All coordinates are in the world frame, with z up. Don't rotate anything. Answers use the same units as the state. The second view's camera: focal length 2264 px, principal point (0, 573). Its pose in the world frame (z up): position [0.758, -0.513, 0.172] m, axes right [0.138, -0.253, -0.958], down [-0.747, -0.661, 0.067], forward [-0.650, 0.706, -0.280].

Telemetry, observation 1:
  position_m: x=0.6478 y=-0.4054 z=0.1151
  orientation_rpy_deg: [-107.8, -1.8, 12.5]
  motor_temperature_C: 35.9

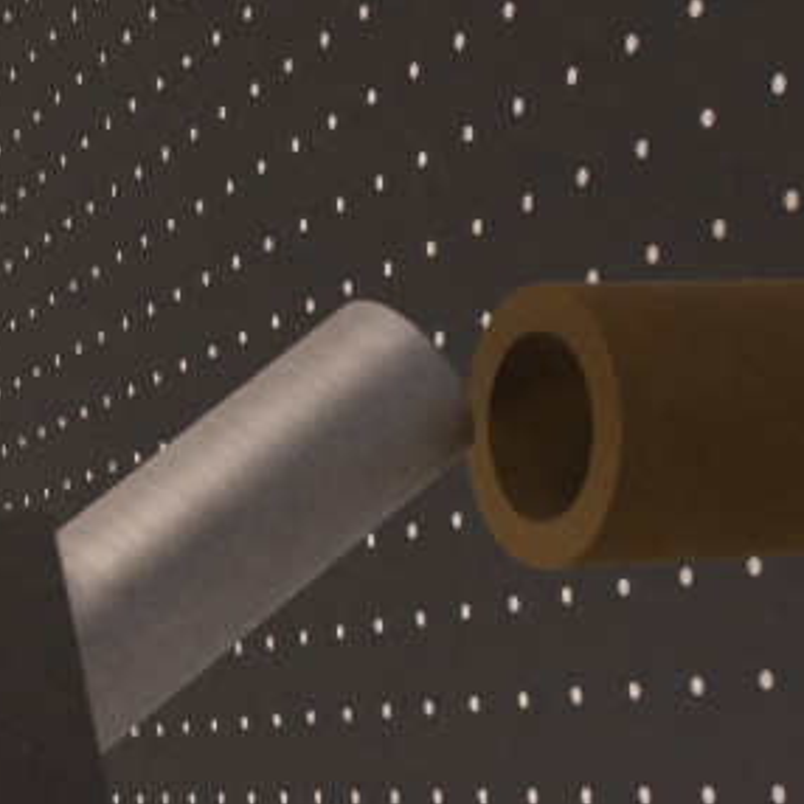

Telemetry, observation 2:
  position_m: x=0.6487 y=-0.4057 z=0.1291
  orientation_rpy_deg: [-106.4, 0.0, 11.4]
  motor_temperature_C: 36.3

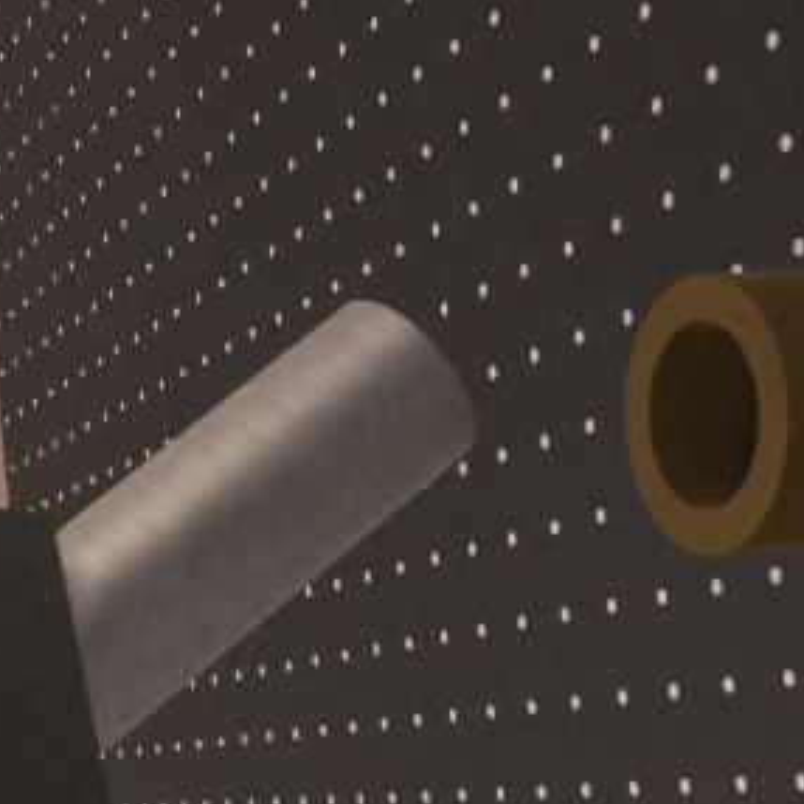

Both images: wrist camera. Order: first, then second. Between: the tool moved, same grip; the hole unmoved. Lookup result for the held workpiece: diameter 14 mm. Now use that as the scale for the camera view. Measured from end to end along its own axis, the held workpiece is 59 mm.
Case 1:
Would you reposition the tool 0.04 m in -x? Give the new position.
x=0.6087 y=-0.4057 z=0.1291
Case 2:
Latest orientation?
[-106.4, 0.0, 11.4]
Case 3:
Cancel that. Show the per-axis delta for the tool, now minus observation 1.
x=0.0009 y=-0.0003 z=0.0140
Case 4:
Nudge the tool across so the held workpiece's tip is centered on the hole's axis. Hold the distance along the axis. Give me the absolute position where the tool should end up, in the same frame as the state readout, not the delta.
x=0.6478 y=-0.4106 z=0.1291
